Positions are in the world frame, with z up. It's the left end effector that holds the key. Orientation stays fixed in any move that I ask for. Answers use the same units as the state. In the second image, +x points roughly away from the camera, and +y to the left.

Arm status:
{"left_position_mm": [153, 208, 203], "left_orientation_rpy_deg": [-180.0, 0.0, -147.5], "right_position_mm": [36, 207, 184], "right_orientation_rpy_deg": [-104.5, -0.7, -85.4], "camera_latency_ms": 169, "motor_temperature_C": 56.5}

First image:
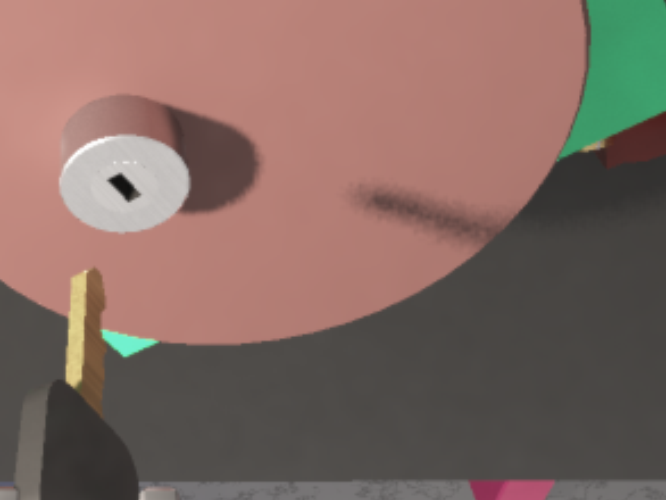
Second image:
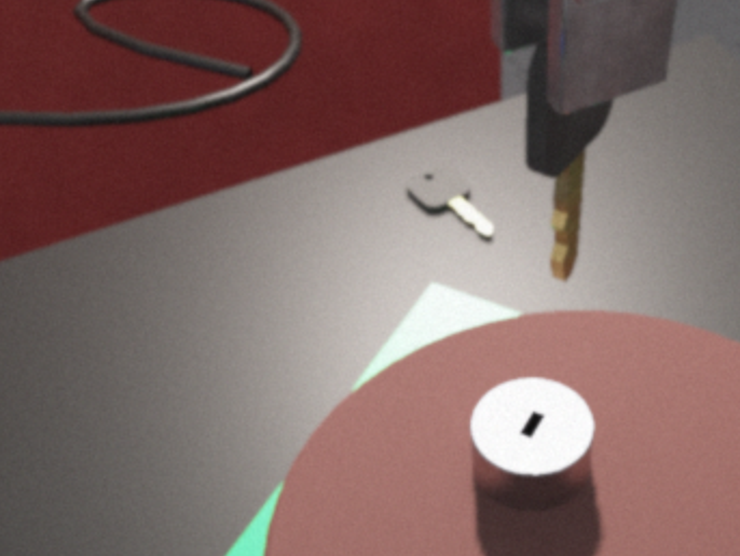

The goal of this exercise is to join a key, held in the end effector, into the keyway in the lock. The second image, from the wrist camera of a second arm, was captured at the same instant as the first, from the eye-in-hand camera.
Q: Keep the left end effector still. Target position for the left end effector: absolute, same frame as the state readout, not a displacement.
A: [153, 208, 203]
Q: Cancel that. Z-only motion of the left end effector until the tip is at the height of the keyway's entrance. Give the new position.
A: [153, 208, 173]
